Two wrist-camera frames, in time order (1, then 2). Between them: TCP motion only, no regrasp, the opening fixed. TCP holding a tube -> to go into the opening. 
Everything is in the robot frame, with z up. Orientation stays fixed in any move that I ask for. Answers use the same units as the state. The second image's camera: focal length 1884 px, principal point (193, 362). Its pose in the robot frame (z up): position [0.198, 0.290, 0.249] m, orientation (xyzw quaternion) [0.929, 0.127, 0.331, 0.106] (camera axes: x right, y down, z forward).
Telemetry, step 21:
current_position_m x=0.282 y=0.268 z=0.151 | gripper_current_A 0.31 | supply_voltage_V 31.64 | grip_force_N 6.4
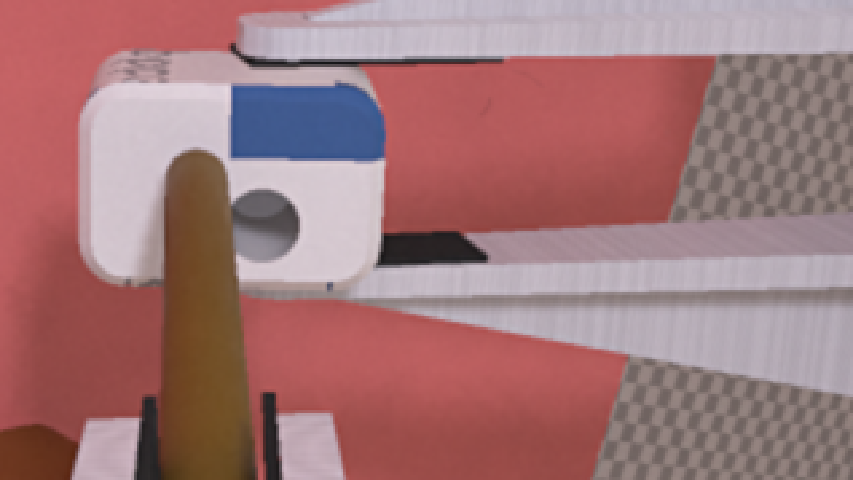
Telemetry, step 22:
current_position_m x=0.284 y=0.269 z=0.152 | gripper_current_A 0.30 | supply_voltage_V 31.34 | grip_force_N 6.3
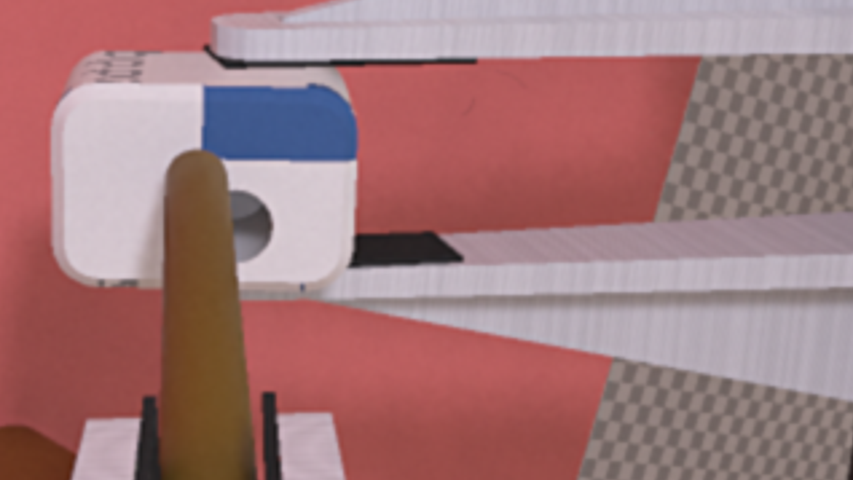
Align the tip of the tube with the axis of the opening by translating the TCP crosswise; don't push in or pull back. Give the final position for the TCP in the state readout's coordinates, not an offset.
x=0.289 y=0.265 z=0.155
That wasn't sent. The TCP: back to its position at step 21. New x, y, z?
x=0.282 y=0.268 z=0.151
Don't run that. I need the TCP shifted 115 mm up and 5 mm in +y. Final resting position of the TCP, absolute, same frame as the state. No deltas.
x=0.284 y=0.274 z=0.267
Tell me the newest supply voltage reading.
31.34 V
